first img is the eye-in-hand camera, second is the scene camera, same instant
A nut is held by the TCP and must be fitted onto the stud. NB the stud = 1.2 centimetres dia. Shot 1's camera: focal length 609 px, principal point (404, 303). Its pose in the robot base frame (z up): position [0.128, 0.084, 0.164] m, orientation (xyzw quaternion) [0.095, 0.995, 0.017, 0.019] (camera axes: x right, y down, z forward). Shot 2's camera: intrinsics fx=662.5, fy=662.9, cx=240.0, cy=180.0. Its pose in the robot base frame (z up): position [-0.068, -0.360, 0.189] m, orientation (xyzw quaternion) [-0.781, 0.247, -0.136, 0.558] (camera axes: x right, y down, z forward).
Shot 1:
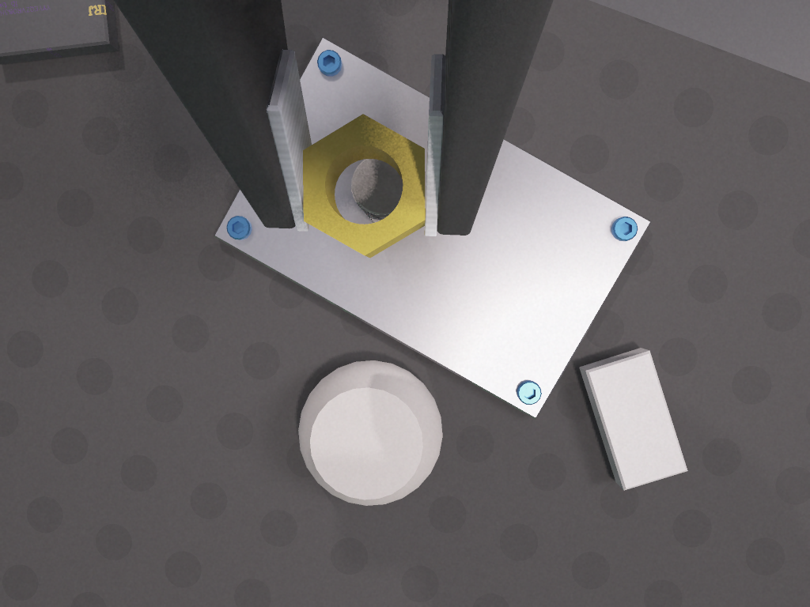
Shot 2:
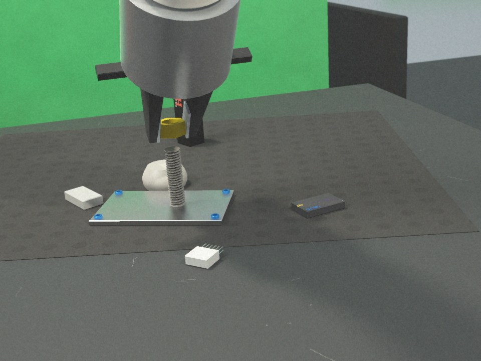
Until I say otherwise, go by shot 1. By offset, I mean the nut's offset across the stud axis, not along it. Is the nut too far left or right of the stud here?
left
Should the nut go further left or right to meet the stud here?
right
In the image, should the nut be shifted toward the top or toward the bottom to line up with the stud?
Toward the top
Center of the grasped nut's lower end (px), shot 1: (369, 194)
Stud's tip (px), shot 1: (381, 184)
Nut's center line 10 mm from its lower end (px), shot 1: (364, 185)
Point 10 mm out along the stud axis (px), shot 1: (377, 175)
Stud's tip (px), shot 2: (172, 148)
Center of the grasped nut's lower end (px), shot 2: (171, 134)
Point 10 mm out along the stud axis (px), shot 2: (170, 135)
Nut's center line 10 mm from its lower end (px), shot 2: (170, 121)
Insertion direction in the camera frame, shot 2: [0.06, 0.94, 0.34]
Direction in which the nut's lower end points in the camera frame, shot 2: [0.06, 0.94, 0.34]
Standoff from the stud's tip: 10 mm
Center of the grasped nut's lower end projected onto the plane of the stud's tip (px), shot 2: (172, 147)
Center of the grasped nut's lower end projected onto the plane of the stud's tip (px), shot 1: (374, 201)
